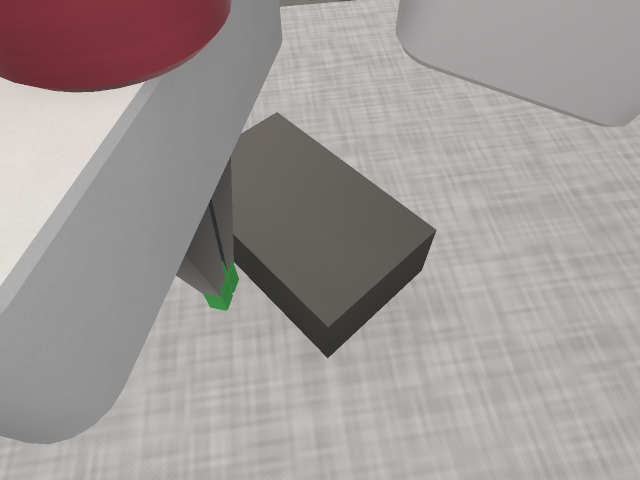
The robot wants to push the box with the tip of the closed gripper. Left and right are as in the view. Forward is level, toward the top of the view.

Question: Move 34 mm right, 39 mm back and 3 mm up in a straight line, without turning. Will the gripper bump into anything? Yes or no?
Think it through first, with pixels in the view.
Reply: Path of the gripper's tip: (224, 292) to (295, 376)
Height above the table: 21 mm to 25 mm
Nothing is in the way.
Answer: No
